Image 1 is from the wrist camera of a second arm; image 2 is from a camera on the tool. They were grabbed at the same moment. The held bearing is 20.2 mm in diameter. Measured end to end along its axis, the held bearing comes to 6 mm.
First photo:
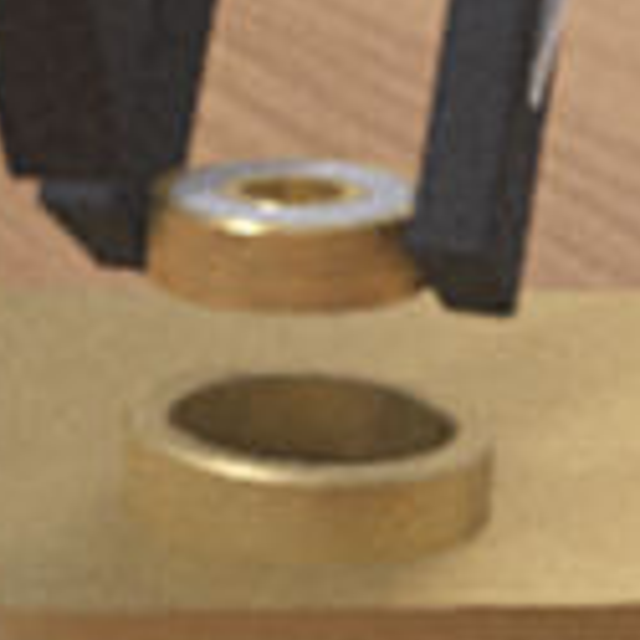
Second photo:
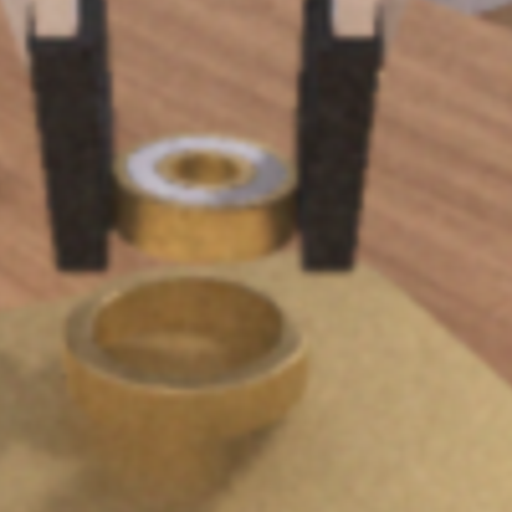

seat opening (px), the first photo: (311, 417)
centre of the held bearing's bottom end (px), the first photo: (290, 275)
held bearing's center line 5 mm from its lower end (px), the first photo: (292, 207)
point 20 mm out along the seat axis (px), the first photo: (333, 149)
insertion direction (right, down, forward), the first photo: [-0.09, 0.98, 0.19]
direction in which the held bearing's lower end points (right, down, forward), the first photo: [-0.04, 0.98, 0.21]
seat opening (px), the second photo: (186, 323)
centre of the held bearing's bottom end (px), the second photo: (203, 221)
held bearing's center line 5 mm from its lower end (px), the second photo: (205, 179)
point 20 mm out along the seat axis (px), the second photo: (185, 157)
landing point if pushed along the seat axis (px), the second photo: (203, 310)
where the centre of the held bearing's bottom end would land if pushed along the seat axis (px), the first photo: (279, 425)

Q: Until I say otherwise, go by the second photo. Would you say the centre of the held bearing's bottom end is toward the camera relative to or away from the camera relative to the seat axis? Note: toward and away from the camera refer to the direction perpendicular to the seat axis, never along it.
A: away

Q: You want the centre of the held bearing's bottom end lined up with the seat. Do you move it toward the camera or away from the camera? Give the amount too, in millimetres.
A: toward, 2.7 mm

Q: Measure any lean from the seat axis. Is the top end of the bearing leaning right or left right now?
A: Right

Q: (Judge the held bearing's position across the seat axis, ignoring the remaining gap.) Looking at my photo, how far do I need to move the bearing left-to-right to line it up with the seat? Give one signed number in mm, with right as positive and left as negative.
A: -1.8 mm

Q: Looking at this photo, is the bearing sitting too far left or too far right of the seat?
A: It's sitting too far right.
